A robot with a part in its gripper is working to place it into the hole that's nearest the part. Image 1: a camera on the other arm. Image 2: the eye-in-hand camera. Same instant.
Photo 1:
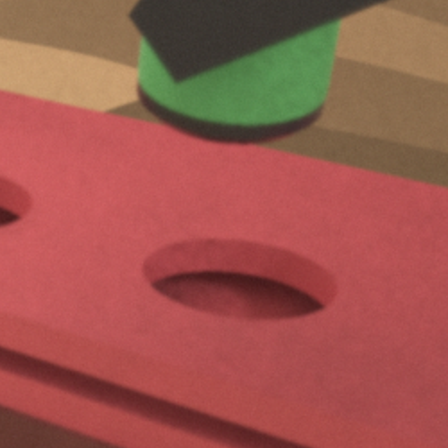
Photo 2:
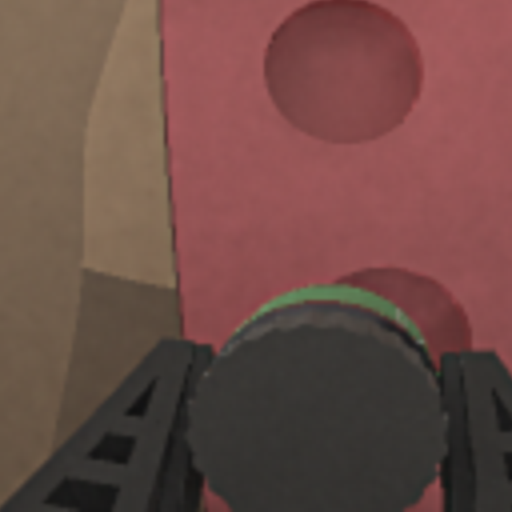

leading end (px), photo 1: (227, 106)
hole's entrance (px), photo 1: (238, 277)
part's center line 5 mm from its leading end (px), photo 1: (231, 77)
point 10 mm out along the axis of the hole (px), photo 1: (245, 223)
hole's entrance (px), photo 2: (385, 344)
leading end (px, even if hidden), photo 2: (331, 366)
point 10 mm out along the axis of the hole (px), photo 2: (394, 347)
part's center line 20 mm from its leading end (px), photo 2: (326, 393)
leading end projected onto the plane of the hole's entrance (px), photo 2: (312, 350)
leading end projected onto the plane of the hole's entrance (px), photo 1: (203, 303)
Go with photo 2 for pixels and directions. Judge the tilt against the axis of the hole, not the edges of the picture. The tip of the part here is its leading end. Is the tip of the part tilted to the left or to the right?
The tip is tilted to the right.
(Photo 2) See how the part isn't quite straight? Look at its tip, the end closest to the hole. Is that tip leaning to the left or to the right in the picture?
Right
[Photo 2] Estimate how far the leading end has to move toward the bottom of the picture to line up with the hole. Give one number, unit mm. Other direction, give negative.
-1
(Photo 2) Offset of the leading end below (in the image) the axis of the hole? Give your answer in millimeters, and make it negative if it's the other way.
+1
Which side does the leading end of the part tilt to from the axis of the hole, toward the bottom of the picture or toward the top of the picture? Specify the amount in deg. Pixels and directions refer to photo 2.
up, 5°
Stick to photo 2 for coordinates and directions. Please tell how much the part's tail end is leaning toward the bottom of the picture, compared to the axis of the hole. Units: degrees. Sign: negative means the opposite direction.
+5
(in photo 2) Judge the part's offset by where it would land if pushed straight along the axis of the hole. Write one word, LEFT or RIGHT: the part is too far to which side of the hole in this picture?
LEFT
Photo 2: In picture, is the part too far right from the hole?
No
